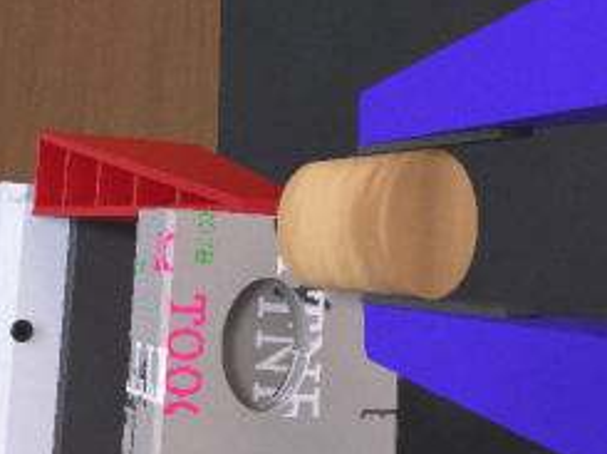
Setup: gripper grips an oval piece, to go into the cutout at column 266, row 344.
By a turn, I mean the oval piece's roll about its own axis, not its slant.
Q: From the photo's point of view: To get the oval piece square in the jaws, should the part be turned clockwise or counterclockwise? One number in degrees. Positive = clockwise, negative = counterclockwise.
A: -4
